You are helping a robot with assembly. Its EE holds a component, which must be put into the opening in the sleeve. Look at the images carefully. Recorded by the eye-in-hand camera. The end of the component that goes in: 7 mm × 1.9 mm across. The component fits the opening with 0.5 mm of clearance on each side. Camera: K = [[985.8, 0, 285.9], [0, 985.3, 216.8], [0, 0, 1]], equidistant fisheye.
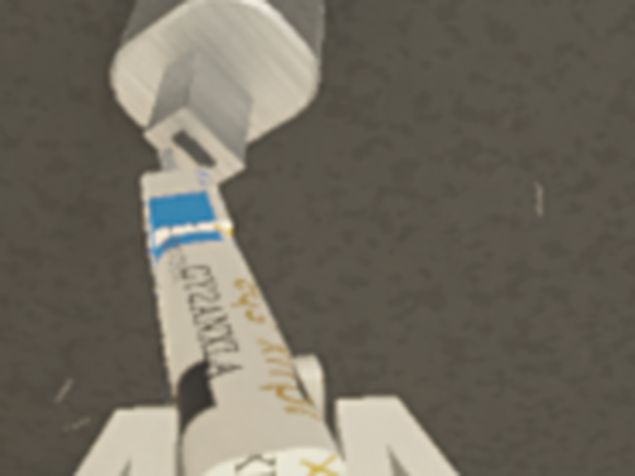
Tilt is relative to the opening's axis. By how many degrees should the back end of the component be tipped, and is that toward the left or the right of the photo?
11°, toward the left.
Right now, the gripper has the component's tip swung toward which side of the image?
Left
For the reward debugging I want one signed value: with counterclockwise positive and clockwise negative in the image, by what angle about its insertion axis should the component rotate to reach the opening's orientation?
37°
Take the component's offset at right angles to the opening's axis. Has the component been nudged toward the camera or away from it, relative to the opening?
Away from it
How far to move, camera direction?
2 mm toward the camera.
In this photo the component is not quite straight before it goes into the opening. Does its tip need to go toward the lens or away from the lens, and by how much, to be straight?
Toward the lens, 21°
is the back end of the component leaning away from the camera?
no
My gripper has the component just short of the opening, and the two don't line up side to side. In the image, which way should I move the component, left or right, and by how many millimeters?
Right, 3 mm
